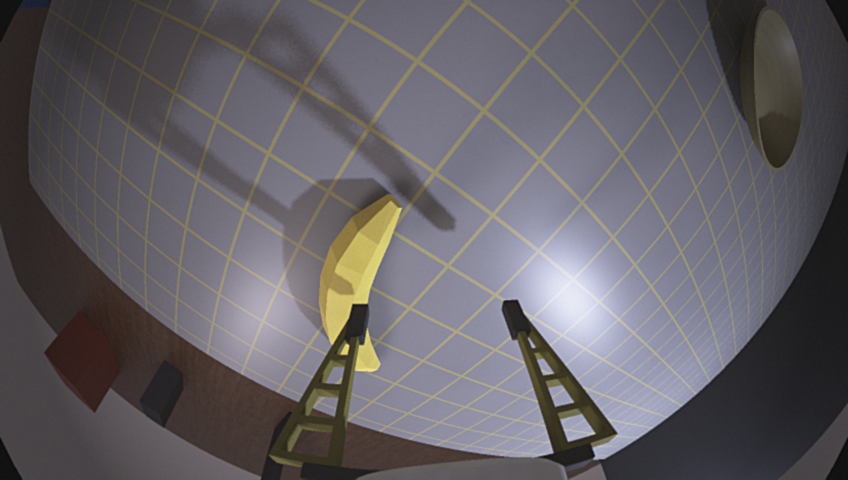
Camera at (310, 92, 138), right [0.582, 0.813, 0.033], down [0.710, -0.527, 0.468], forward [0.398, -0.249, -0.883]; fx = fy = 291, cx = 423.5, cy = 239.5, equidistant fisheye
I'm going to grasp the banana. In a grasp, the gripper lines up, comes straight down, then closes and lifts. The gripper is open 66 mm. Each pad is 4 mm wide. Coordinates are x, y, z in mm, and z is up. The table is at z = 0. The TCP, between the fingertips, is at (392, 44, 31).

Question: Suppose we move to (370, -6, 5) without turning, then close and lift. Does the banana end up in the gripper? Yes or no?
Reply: Yes

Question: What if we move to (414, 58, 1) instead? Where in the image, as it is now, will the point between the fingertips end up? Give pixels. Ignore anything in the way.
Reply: (472, 286)

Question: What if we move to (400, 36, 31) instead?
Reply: (431, 324)
